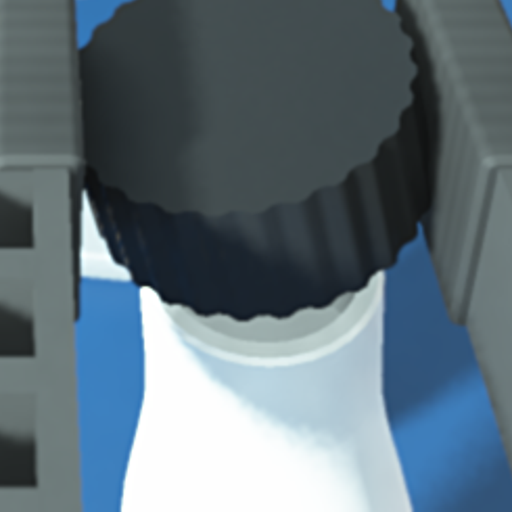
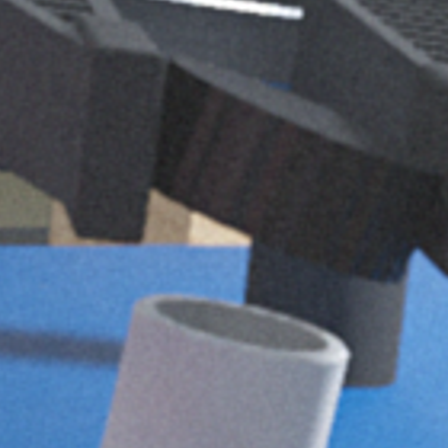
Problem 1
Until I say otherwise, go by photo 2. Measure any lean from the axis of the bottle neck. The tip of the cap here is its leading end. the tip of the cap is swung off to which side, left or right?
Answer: left

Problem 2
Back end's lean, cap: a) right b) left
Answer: a
